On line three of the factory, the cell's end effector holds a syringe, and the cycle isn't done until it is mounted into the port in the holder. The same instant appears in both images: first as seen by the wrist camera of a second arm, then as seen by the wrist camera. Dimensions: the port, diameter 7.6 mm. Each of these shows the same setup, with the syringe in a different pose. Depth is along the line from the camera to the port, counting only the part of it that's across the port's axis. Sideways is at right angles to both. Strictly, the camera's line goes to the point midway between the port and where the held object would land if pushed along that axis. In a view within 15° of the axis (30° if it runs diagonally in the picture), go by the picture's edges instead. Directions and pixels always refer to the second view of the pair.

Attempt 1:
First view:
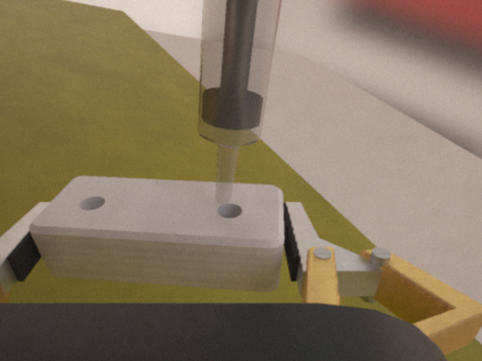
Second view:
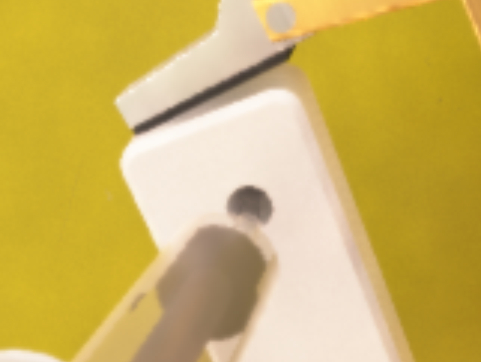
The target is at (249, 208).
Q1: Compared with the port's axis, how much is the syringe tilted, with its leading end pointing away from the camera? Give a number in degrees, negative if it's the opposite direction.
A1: 3
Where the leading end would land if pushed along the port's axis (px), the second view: (249, 220)

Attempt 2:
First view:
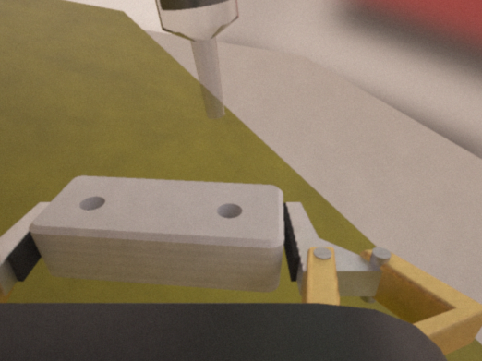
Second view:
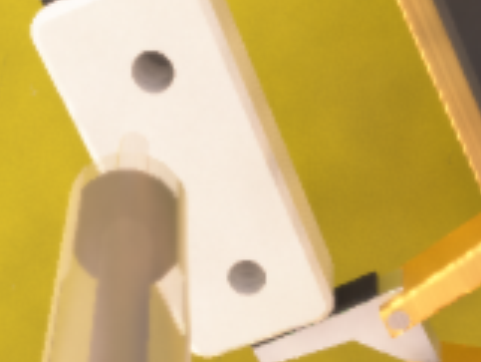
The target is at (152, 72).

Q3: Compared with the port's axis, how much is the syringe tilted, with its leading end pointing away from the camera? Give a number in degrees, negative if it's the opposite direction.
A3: -2
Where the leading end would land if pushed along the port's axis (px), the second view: (156, 90)

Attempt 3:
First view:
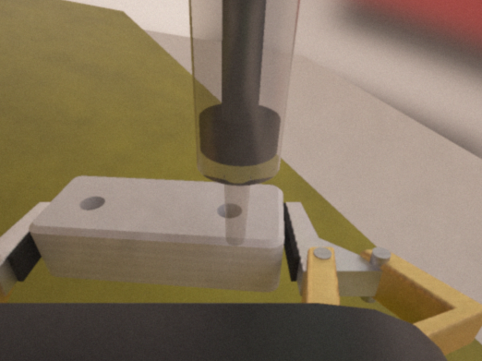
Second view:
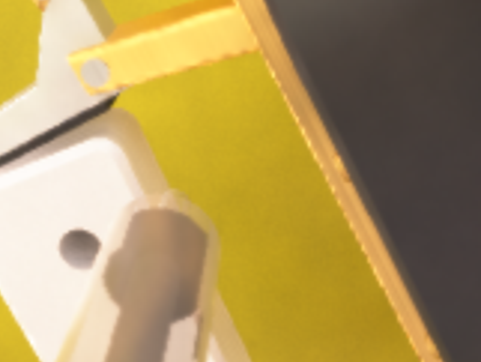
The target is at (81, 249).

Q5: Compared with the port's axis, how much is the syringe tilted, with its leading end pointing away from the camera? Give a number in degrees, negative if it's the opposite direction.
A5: 3
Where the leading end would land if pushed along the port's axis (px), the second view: (179, 189)

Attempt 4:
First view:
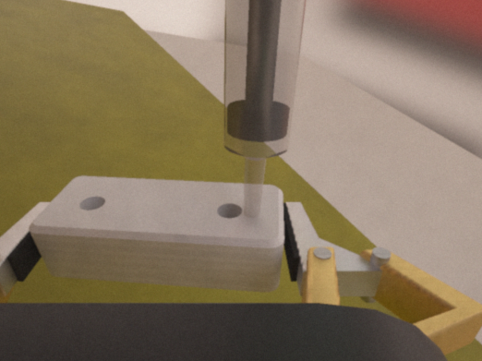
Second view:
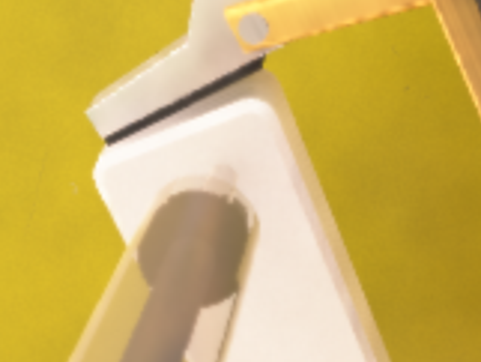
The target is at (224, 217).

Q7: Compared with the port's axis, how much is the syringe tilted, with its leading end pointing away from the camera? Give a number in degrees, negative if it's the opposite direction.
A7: -1
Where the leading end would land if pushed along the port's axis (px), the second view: (223, 174)

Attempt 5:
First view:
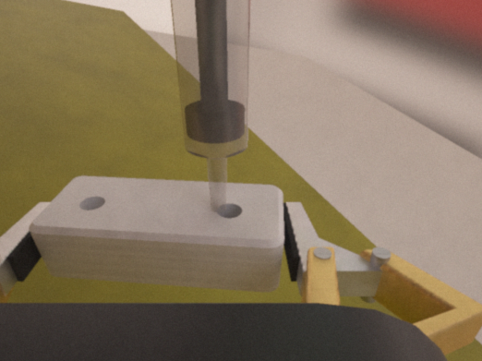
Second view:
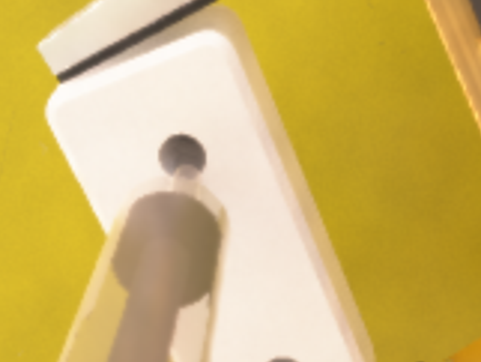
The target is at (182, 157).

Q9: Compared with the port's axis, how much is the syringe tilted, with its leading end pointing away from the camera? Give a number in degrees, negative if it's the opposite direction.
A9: 0
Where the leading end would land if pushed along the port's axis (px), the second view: (187, 178)

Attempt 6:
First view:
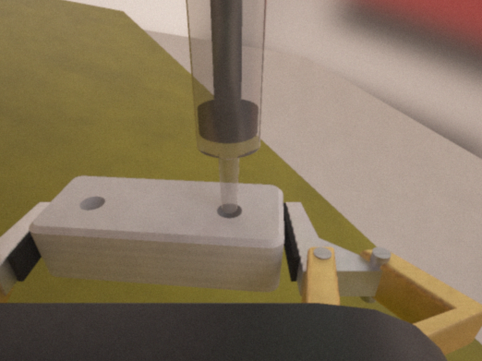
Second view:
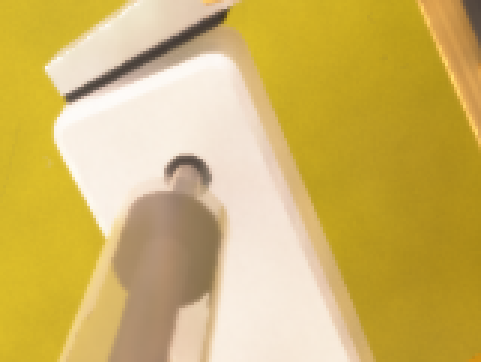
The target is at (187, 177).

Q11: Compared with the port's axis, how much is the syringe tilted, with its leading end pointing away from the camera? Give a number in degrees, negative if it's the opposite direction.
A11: 0
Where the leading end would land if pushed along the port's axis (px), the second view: (187, 177)
